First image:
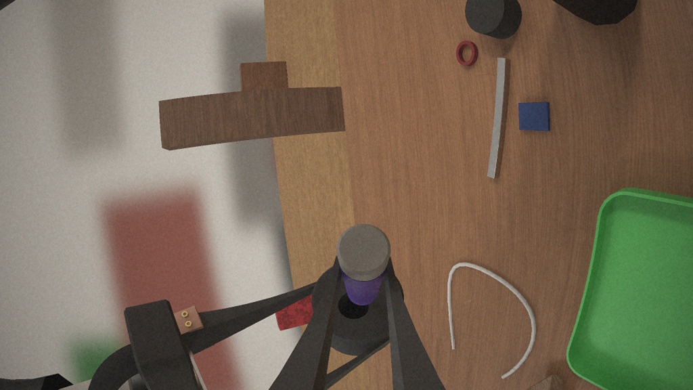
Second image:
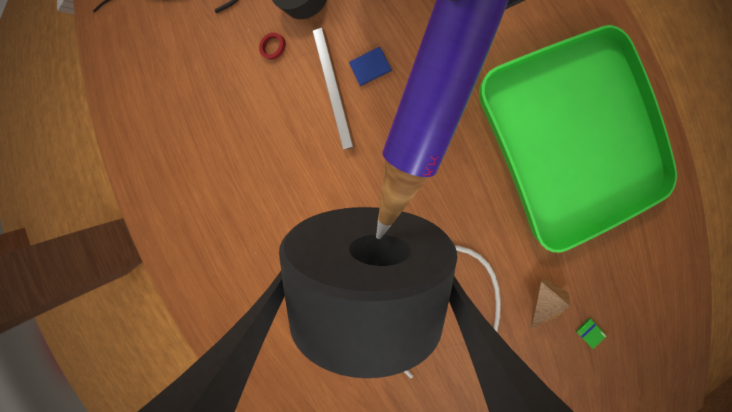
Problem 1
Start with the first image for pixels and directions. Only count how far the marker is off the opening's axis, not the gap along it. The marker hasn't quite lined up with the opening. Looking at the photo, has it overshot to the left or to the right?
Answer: It has overshot to the right.

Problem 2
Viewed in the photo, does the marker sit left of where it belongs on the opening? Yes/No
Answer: No

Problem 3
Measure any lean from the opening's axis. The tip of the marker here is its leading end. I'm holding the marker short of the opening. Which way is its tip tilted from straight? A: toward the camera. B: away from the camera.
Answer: B

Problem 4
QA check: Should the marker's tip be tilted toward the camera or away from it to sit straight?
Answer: The tip should be tilted 20° toward the camera.

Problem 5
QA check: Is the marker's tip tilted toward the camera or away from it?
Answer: The tip is tilted 20° away from the camera.

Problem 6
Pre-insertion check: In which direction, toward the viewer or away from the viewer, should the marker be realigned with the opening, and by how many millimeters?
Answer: Toward the viewer, 5 mm
